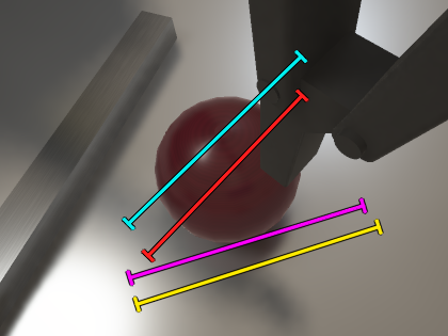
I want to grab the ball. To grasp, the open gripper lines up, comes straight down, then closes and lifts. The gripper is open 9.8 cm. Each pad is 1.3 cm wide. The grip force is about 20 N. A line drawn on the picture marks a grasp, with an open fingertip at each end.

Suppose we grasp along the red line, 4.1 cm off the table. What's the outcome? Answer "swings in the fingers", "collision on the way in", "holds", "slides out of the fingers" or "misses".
holds
